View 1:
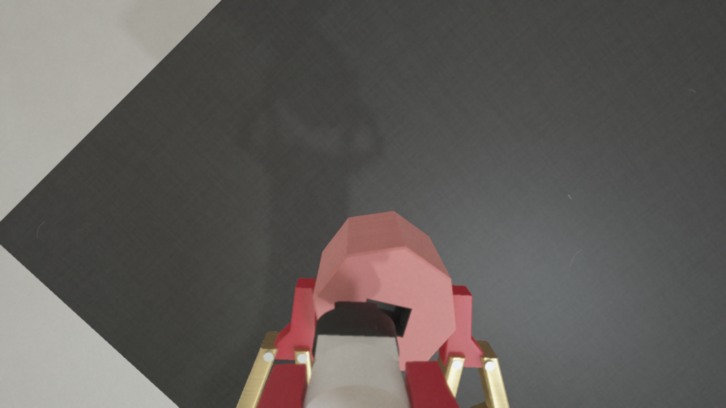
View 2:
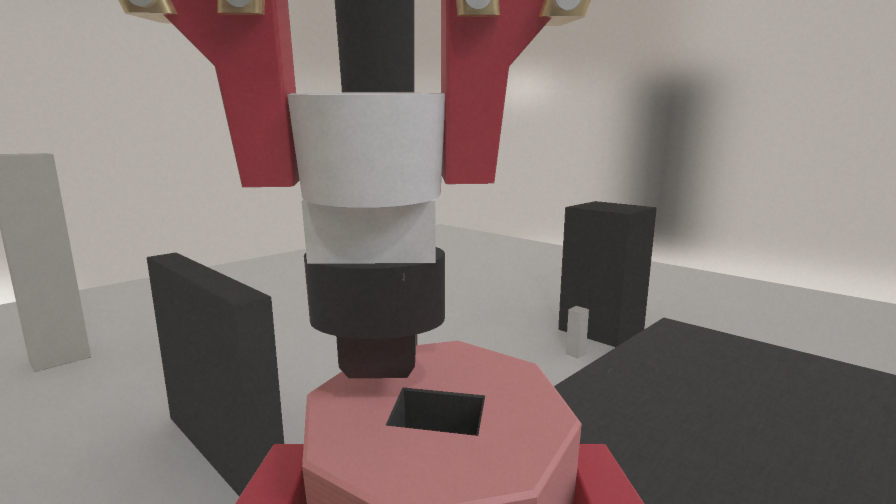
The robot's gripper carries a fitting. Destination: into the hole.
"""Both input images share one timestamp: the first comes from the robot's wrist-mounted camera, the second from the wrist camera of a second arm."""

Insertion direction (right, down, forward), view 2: [0.01, 0.94, 0.33]
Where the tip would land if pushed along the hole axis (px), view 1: [355, 303]
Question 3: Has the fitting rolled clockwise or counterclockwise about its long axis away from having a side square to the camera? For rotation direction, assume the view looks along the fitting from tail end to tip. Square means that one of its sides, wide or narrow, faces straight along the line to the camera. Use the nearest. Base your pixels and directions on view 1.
Clockwise
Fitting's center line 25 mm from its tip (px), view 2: [375, 261]
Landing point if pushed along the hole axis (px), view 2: [381, 393]
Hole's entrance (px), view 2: [437, 409]
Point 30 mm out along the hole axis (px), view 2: [435, 280]
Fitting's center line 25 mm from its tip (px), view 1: [355, 349]
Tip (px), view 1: [354, 311]
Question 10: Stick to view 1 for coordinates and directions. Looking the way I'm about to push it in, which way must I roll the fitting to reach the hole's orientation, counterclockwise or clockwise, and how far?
Clockwise, 11°.
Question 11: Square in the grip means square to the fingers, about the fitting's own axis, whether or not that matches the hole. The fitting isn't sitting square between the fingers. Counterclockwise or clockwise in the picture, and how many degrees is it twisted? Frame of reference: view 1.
Clockwise, 4°
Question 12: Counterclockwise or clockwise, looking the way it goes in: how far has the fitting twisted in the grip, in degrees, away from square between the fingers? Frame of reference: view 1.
clockwise, 4 degrees
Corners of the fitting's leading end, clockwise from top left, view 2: [354, 358], [409, 357], [407, 378], [348, 378]
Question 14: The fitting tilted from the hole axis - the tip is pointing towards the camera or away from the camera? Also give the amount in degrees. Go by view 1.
0°
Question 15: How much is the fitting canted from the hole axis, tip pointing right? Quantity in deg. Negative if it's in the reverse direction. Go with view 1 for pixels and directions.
-1
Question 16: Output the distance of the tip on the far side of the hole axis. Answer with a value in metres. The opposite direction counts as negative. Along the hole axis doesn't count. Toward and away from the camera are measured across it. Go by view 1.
-0.0078
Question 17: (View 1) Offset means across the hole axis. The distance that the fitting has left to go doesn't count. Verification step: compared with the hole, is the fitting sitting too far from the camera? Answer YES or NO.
NO
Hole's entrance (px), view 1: [385, 318]
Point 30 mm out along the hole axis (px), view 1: [391, 364]
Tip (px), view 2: [379, 367]
